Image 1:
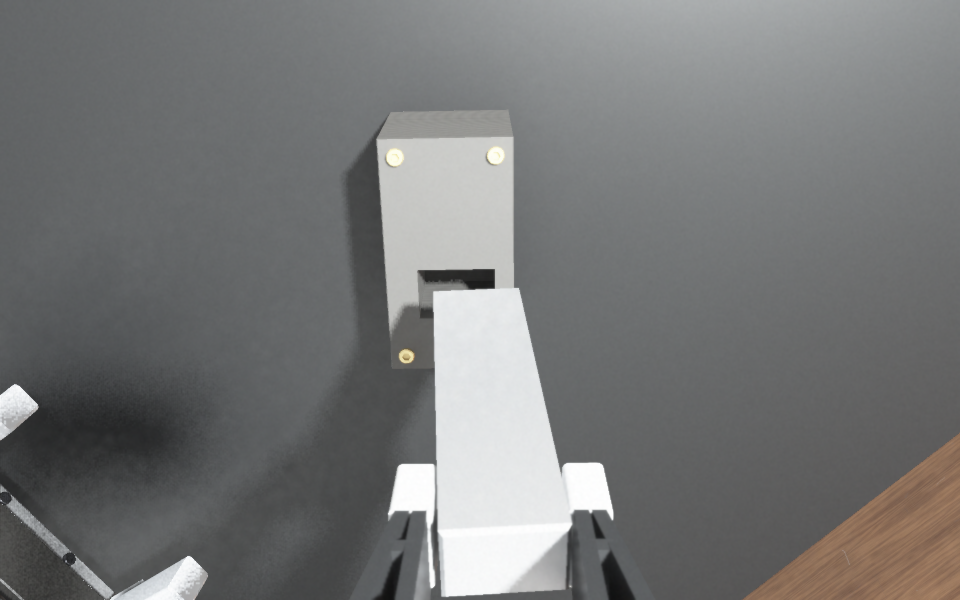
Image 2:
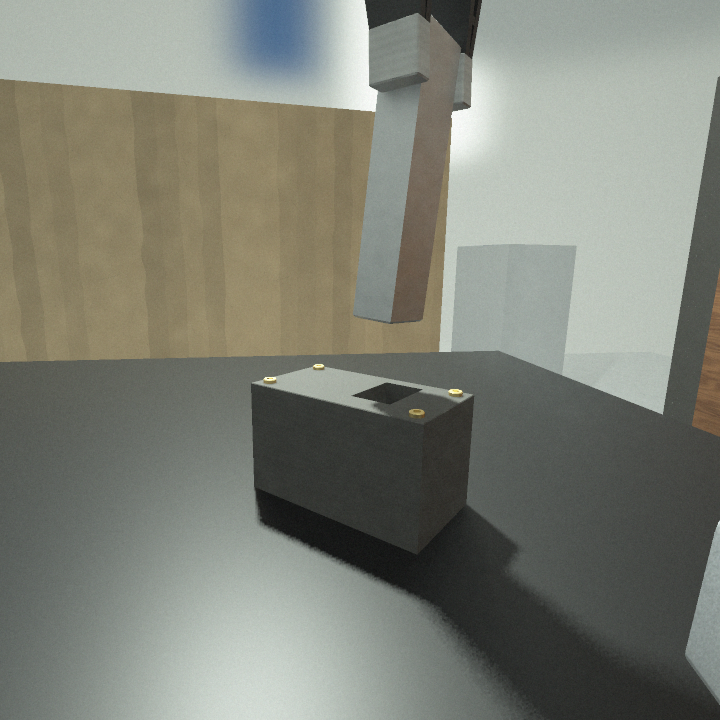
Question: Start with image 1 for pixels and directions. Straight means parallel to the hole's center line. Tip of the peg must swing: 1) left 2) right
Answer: 2
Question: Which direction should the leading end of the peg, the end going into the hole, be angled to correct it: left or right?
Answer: right
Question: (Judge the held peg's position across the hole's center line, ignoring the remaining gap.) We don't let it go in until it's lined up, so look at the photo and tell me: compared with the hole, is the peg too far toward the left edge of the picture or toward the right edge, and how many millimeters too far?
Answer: Toward the right edge, 6.4 mm
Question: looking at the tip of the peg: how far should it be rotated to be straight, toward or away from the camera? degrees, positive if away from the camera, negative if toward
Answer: +4°
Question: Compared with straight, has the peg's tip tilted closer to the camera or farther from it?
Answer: Closer to the camera.
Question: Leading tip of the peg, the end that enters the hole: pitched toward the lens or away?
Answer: Toward the lens
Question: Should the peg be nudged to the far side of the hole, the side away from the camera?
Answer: Yes
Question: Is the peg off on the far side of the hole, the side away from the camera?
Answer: No
